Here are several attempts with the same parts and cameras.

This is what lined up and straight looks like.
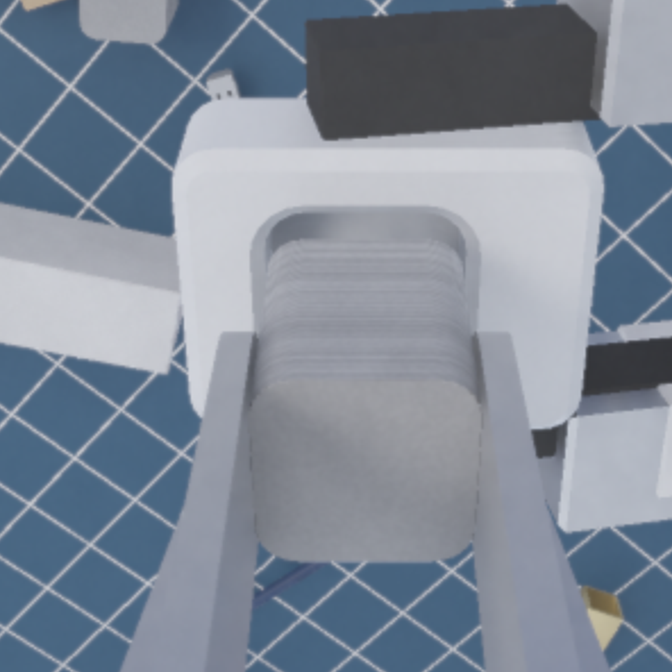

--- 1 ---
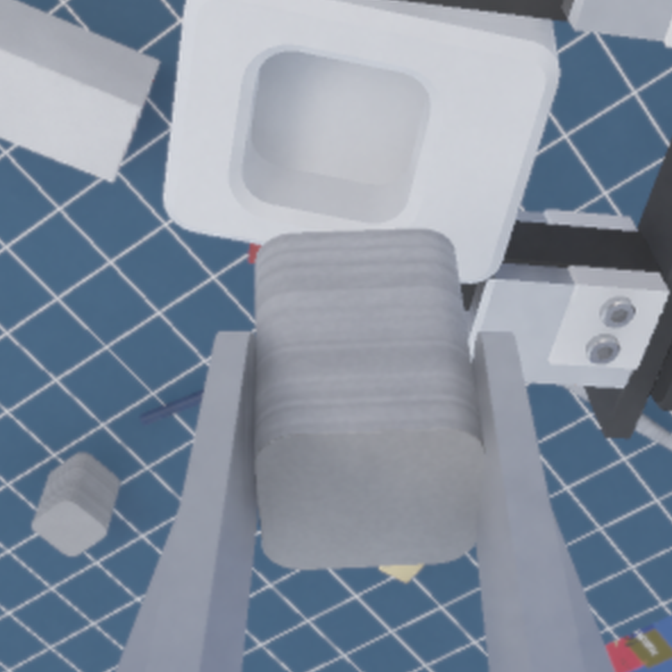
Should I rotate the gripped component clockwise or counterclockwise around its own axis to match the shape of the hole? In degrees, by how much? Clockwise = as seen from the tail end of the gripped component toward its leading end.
Clockwise, 11 degrees

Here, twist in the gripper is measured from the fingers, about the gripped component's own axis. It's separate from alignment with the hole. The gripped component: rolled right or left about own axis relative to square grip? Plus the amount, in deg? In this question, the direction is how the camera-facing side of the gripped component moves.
0 degrees

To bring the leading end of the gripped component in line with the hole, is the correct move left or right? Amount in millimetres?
Left, 5.6 mm

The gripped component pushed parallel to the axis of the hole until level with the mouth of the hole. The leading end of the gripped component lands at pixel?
(370, 156)

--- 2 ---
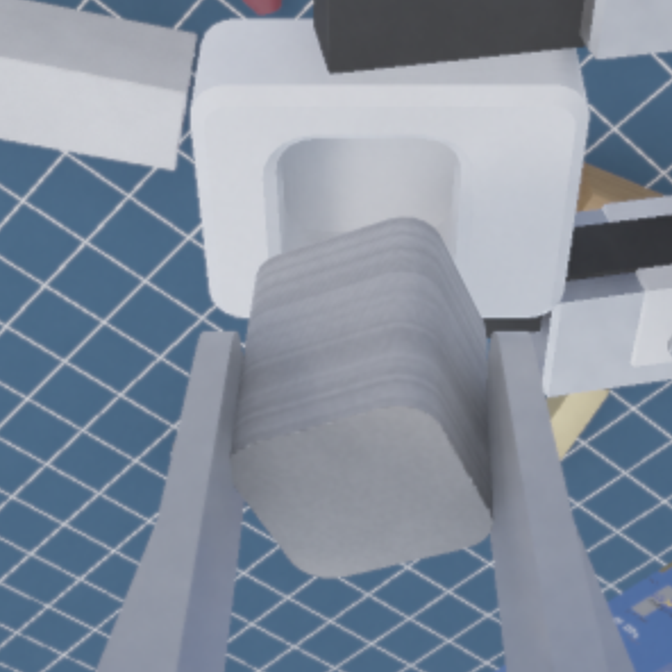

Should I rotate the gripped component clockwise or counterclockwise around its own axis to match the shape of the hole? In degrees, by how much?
Clockwise, 24 degrees

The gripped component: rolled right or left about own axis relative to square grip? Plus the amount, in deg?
Left, 24 degrees

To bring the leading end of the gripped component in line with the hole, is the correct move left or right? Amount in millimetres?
Left, 0.4 mm

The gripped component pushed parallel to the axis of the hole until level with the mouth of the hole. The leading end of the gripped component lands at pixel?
(371, 187)

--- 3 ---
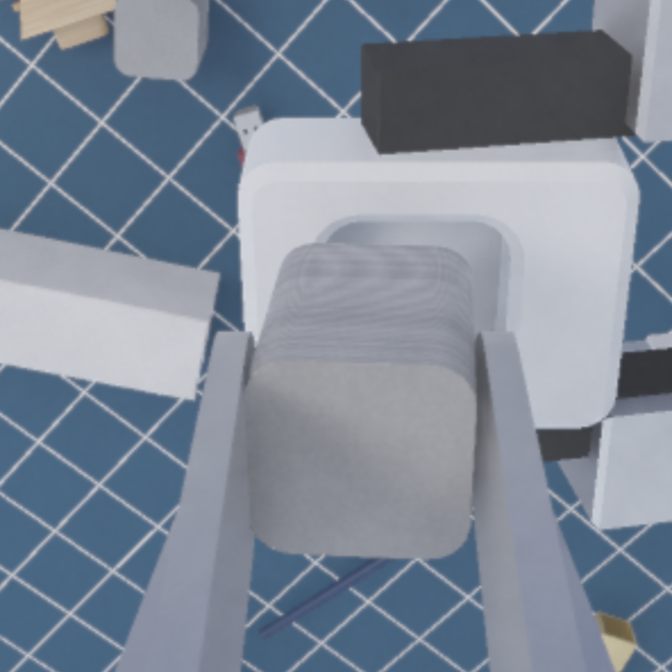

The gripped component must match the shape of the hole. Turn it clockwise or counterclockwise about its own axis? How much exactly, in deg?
0 degrees

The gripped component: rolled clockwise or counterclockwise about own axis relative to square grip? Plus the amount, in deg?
0 degrees

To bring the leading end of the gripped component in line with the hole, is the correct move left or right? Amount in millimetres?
Right, 5.4 mm

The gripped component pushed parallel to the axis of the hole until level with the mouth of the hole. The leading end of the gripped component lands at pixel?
(374, 281)

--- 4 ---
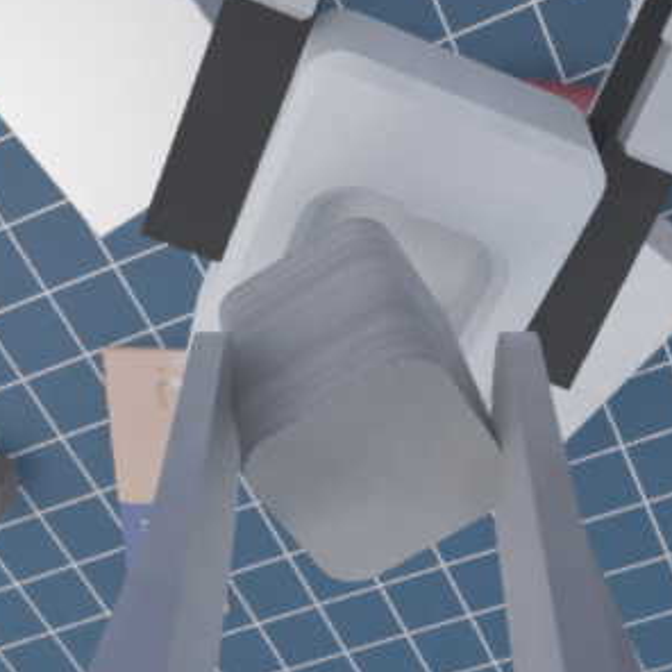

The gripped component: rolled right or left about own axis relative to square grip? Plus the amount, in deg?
Left, 30 degrees

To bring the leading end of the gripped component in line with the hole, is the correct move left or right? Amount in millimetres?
Right, 5.7 mm

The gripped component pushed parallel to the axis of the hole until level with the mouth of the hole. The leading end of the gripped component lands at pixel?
(337, 283)

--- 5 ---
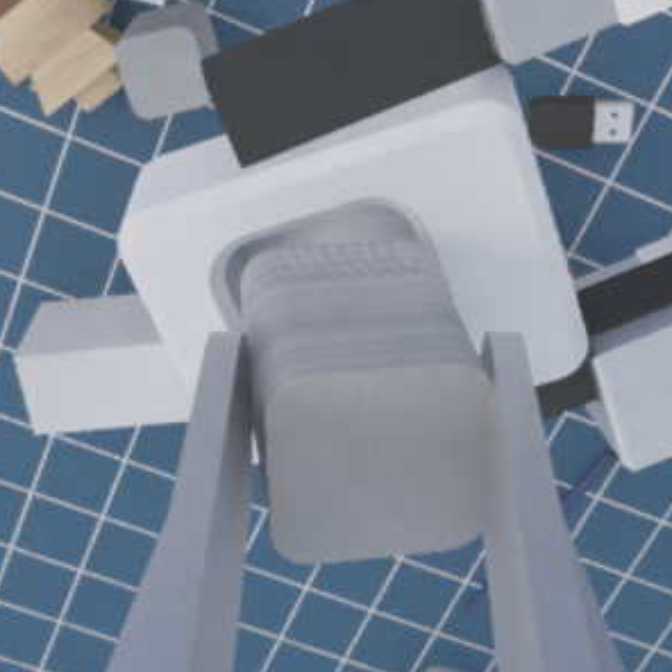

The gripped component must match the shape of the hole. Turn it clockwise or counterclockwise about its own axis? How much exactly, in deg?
Counterclockwise, 19 degrees

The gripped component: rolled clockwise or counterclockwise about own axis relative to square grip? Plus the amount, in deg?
0 degrees

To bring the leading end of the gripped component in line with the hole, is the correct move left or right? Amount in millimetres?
Left, 0.1 mm

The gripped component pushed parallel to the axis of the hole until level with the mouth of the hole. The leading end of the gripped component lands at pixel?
(339, 312)

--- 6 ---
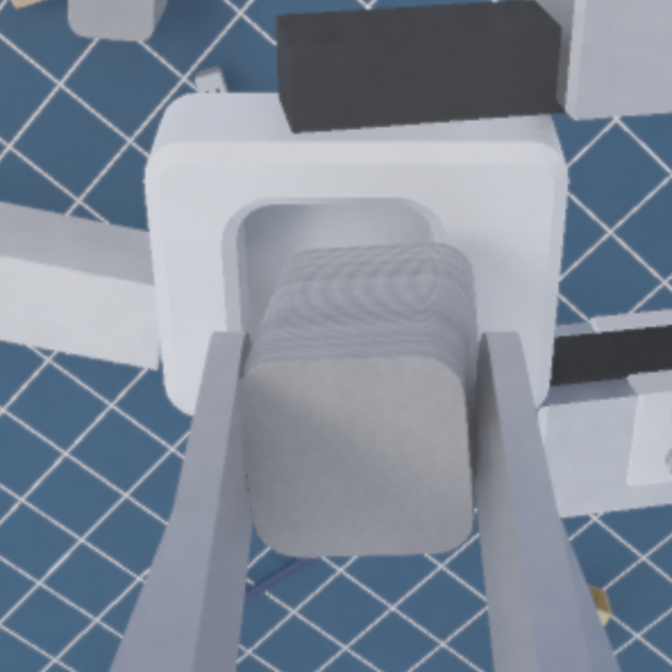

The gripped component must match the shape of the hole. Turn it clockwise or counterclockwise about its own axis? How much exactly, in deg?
Clockwise, 6 degrees

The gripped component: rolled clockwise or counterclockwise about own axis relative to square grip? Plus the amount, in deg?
Counterclockwise, 6 degrees

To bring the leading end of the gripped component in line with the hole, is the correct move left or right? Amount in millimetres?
Left, 6.0 mm

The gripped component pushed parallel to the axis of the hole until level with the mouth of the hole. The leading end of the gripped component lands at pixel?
(381, 304)

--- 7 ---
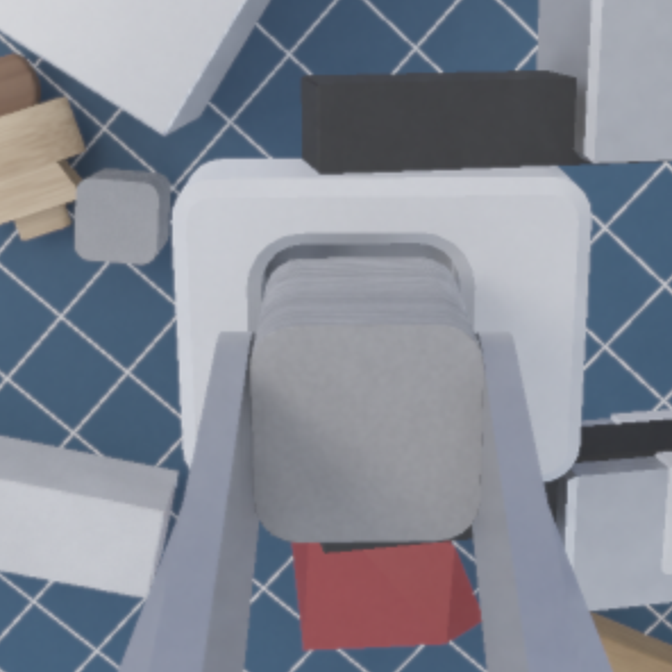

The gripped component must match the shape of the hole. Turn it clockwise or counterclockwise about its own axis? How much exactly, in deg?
0 degrees

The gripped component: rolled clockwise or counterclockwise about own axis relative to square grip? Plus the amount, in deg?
0 degrees

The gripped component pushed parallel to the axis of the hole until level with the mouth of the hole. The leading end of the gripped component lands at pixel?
(361, 344)
